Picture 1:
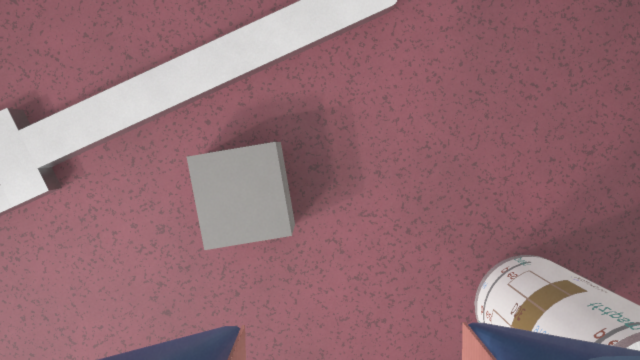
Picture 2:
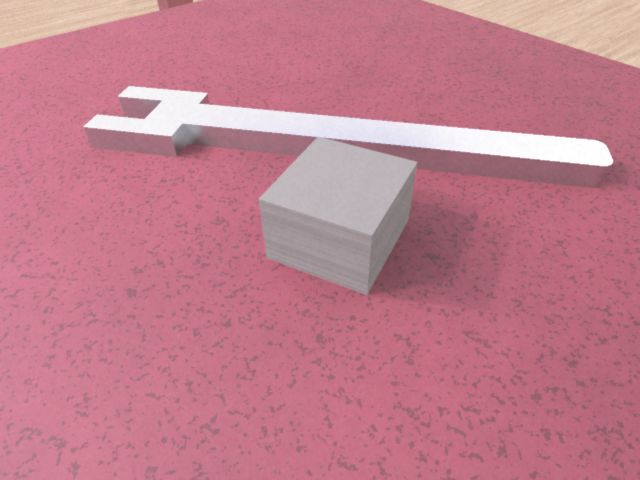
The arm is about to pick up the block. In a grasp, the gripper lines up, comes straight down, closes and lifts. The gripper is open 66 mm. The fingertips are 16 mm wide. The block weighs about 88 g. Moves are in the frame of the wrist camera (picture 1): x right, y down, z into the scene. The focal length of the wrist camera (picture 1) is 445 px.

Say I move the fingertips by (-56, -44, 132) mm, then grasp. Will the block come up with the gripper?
Yes

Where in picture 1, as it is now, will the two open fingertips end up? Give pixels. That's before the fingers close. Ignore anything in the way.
(188, 193) and (298, 192)
